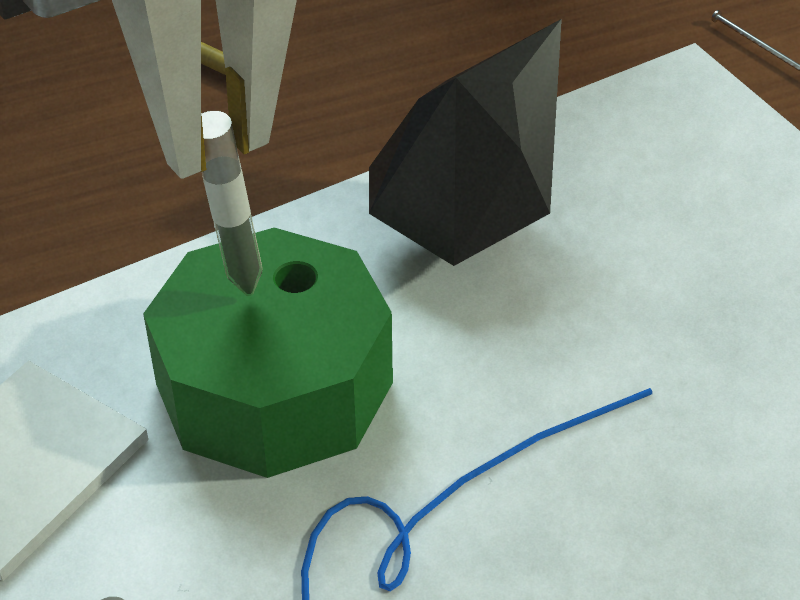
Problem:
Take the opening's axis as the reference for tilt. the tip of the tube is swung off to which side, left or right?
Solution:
right
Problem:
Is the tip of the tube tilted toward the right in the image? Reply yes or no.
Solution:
yes
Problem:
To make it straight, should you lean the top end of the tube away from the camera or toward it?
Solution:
away
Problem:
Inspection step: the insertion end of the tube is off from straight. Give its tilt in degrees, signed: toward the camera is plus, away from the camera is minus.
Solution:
-2°
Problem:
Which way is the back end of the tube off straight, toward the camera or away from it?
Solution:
Toward the camera, by 2°.
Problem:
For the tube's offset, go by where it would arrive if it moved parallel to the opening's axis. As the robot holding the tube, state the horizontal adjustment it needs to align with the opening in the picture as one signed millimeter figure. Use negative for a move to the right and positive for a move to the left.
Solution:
-16.1 mm
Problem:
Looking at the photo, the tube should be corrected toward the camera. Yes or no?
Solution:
No
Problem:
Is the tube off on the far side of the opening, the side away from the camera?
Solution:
No
